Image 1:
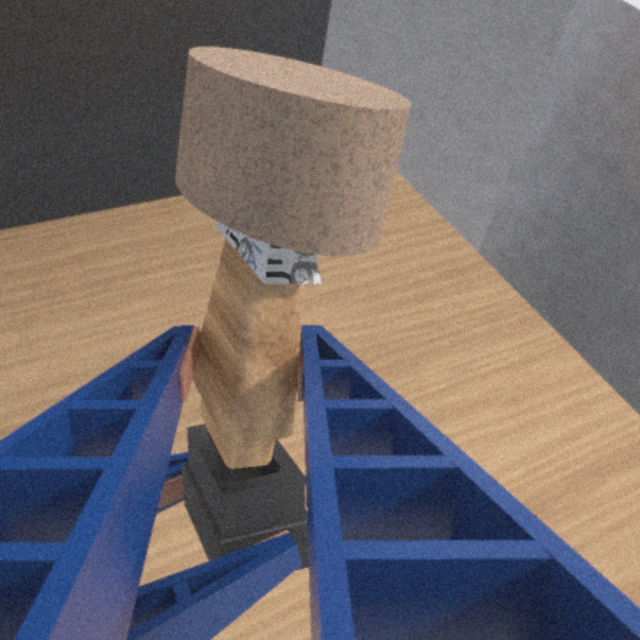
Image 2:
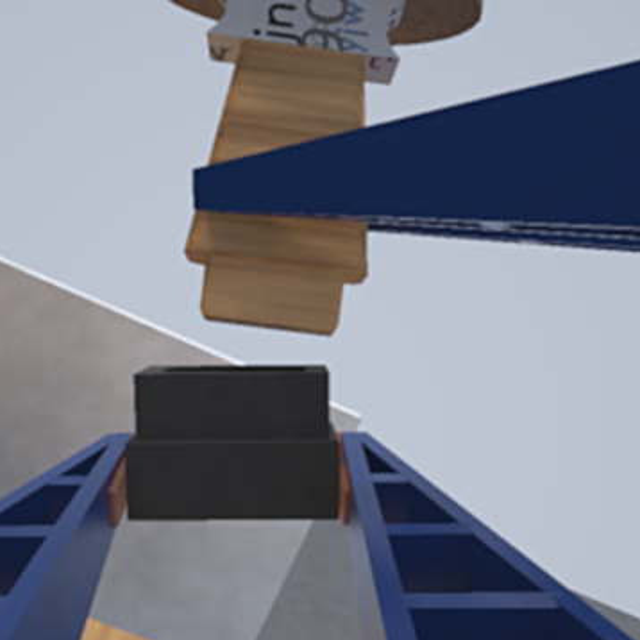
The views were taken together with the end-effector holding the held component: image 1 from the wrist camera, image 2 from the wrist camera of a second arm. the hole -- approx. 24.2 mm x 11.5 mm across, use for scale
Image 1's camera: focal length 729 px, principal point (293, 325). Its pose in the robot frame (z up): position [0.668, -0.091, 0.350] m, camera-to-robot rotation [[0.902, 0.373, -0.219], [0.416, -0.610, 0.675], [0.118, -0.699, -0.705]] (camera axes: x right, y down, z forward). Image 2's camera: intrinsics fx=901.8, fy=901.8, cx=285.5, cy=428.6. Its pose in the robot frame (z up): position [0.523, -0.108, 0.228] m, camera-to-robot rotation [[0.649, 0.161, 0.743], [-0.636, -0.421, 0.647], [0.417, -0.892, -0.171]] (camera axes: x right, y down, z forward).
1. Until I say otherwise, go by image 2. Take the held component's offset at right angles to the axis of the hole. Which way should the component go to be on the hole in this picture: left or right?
left

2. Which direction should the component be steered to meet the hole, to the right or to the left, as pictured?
It should be steered to the left.

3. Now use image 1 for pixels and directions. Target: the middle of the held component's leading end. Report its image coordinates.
(233, 437)

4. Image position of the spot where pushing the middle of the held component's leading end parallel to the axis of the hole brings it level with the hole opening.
(234, 465)

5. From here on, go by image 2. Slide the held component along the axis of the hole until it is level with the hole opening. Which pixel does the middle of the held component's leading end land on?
(268, 370)

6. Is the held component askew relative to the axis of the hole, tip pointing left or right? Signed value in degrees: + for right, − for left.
-8

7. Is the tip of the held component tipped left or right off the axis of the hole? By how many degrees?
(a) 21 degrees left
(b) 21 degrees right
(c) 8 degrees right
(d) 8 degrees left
d

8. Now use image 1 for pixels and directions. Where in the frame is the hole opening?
(242, 450)

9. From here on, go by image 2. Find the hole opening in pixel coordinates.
(235, 368)

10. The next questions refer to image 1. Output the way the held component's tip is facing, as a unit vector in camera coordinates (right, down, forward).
[-0.17, 0.89, 0.42]

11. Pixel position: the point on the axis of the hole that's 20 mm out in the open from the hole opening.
(240, 373)

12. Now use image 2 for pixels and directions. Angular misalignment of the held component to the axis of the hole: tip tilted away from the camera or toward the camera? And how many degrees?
7 degrees toward

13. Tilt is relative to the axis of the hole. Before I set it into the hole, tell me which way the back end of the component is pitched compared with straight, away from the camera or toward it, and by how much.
Away from the camera by 7°

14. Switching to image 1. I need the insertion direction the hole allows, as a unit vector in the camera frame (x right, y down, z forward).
[0.00, 0.93, 0.36]

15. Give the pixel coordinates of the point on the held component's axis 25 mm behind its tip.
(249, 338)

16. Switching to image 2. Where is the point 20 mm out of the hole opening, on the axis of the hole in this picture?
(233, 250)

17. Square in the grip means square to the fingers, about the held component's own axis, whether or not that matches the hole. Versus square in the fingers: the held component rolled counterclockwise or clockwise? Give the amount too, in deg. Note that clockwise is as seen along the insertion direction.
22 degrees counterclockwise

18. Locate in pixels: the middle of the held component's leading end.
(268, 326)

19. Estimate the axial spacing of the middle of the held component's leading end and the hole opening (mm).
7.4

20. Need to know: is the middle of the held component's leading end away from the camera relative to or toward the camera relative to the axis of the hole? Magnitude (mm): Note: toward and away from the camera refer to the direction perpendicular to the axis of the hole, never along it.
4.0 mm toward

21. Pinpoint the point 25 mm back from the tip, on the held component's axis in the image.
(287, 176)

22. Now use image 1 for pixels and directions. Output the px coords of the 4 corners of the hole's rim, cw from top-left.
(205, 431), (249, 423), (283, 471), (234, 481)

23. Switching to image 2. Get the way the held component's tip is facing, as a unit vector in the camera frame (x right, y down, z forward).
[-0.13, 0.99, 0.01]
